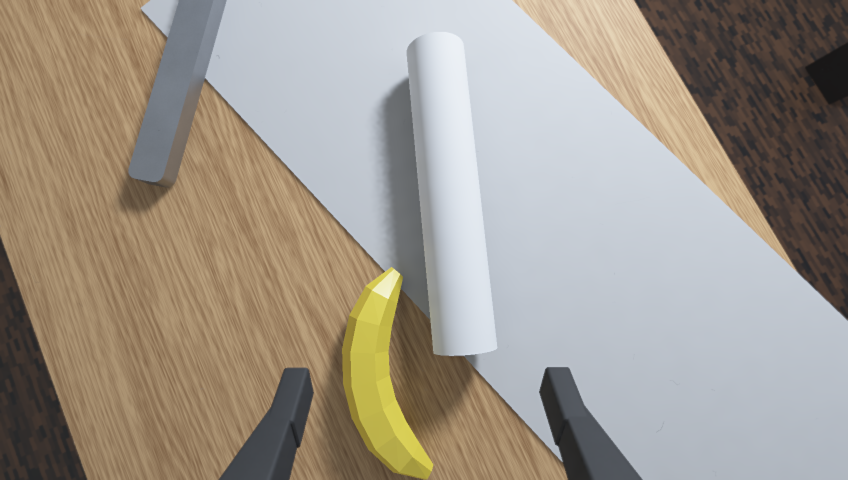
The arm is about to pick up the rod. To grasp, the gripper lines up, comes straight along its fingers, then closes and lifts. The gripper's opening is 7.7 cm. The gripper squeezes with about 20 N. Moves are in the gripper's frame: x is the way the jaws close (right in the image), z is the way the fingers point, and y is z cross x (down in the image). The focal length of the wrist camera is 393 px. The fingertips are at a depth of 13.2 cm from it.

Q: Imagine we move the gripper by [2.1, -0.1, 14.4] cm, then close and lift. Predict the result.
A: It slips out of the fingers as they lift.

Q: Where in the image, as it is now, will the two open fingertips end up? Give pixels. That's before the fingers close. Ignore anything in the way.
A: [394, 191] and [514, 192]

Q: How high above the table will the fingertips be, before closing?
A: 3.9 cm

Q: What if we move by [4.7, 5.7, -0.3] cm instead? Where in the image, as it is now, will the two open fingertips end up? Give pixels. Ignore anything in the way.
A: [446, 478] and [633, 476]

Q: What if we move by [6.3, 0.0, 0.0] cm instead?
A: [500, 379] and [725, 378]

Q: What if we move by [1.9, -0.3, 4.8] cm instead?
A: [379, 283] and [556, 283]

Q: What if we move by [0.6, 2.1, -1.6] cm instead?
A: [327, 463] and [560, 461]

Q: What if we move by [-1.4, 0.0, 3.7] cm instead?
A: [298, 305] and [485, 306]

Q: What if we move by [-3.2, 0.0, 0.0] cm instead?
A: [215, 379] and [446, 378]

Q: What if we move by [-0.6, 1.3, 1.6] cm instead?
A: [309, 368] and [508, 367]

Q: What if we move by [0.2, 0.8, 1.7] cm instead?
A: [330, 355] and [531, 355]
